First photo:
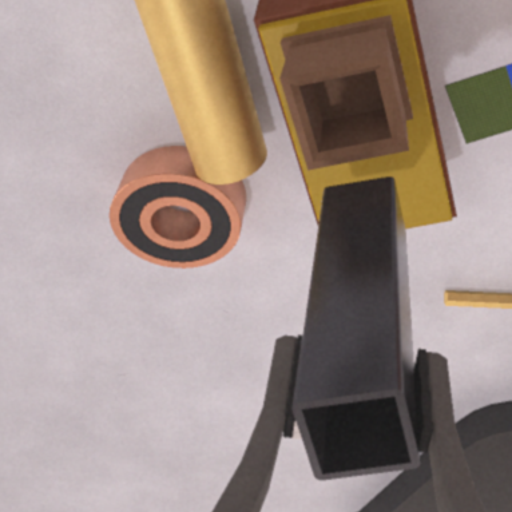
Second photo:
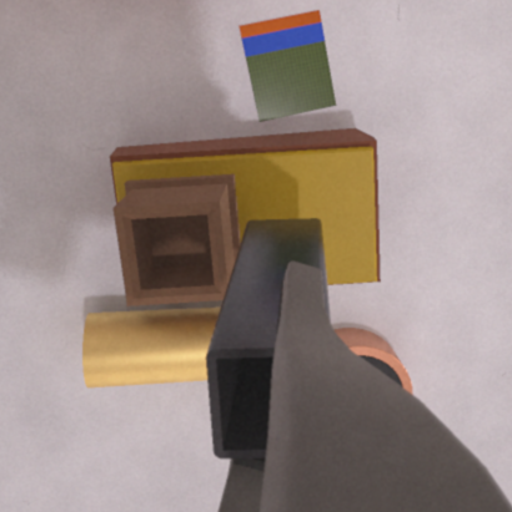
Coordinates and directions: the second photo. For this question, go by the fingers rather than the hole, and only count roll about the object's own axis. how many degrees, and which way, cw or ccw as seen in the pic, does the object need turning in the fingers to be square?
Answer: 19° cw

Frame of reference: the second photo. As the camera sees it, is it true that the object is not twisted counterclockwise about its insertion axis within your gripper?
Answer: No

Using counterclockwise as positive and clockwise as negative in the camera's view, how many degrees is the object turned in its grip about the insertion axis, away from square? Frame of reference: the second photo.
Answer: +19°

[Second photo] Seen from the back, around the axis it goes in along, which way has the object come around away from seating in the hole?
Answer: Clockwise

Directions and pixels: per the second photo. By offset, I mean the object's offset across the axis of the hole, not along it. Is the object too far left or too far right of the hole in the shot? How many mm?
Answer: Right, 29.1 mm

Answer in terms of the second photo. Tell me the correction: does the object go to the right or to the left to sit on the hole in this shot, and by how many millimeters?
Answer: To the left, 29.1 millimeters

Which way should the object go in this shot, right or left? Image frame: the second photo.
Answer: It should go left.
